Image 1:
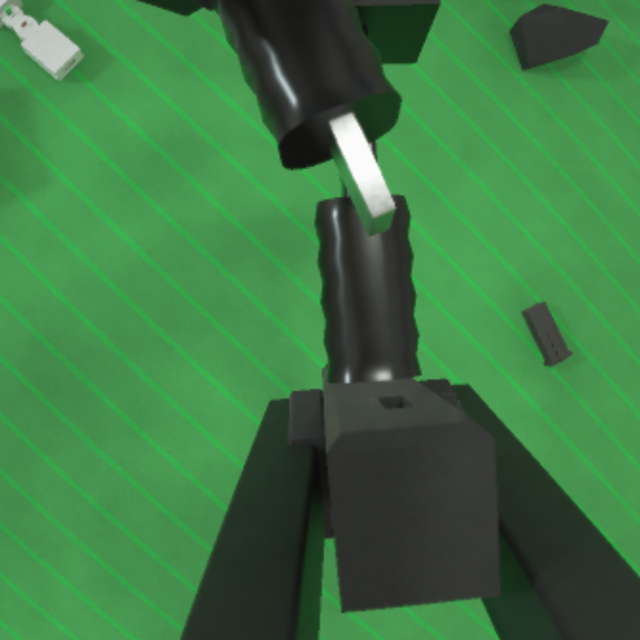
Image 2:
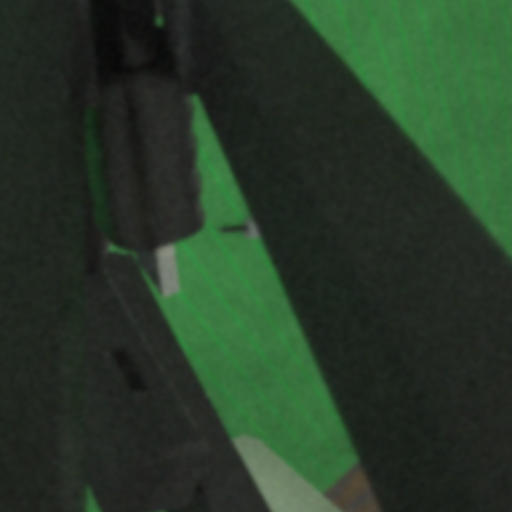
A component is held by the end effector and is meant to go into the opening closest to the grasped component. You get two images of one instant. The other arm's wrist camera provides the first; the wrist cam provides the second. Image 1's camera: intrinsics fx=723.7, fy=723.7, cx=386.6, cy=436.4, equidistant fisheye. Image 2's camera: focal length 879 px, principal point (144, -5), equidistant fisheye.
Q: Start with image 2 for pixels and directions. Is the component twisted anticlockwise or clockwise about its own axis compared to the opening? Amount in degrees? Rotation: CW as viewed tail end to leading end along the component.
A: 0.0°
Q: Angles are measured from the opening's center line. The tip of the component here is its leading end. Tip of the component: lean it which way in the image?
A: Left
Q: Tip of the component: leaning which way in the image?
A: Right
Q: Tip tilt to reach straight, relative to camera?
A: 5.4° toward the camera.
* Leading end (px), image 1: (381, 223)
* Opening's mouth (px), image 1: (394, 401)
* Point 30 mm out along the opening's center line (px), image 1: (377, 161)
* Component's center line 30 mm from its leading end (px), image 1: (290, 27)
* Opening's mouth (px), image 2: (129, 369)
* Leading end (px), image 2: (157, 277)
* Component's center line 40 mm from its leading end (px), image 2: (128, 66)
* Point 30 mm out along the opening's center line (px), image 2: (169, 241)
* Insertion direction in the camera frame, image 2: [-0.23, 0.92, 0.32]
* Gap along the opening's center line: 22.2 mm
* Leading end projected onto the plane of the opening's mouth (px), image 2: (128, 368)
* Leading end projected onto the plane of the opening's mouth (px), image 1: (394, 401)
